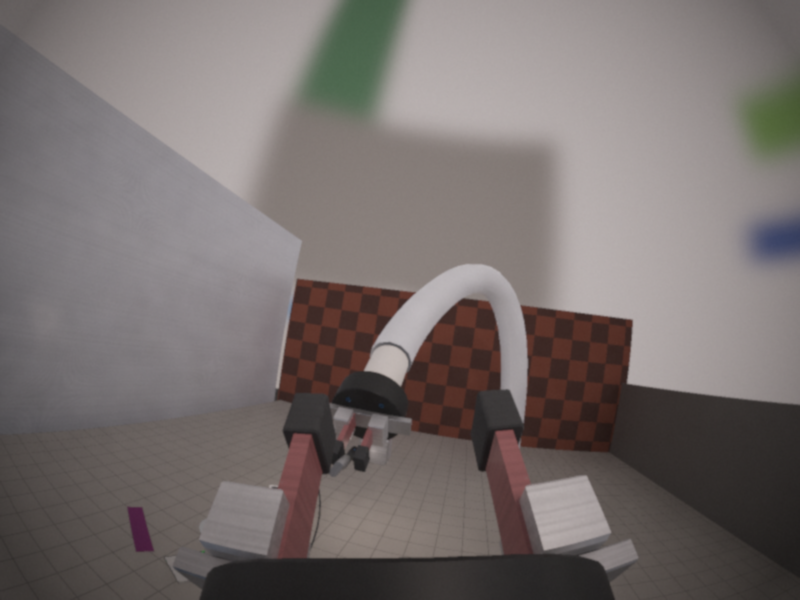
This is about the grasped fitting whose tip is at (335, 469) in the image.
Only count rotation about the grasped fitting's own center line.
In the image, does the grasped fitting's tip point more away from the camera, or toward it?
Toward
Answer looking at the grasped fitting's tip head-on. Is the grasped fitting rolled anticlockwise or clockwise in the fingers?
Clockwise
